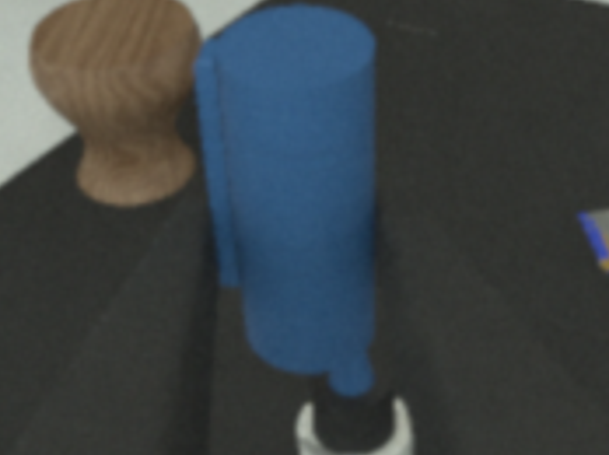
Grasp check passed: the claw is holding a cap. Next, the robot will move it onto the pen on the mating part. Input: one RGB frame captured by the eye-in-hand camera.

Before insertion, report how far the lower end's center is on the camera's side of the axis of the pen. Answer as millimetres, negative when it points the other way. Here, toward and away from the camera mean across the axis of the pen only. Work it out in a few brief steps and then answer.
Lower end at (310, 325), pen at (349, 345)
Gap along the axis ≈ 3.8 mm
Pushed straight on, it lands at (312, 343)
Its miss has a component of 3.9 px away from the camera
Scale that way ≈ 4.97 px/mm
Offset = 3.9 / 4.97 = 0.8 mm
Answer: -0.8
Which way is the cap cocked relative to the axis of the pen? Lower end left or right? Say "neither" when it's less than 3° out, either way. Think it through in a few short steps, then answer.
Lower end at (310, 325)
30 mm back along its center line: (300, 160)
If it were straight, that would be at (295, 156)
The difference has a component of 4.9 px right
At about 8.08 px/mm, that's 4.9 / 8.08 = 0.6 mm
Its top leans asin(0.6 / 30) = 1° that way, so its lower end points left
Answer: neither
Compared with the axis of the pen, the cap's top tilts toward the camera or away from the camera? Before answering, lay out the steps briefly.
If it were straight, the cap would be seen about 45° from end-on
It's seen about 43° from end-on
Its top leans 45 - 43 = 2° toward the camera, so its lower end points away from the camera
Answer: Toward
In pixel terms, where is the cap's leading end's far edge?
(308, 281)
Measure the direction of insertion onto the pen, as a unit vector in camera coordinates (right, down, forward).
[0.02, 0.89, 0.45]
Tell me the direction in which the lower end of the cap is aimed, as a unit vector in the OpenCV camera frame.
[0.00, 0.88, 0.48]
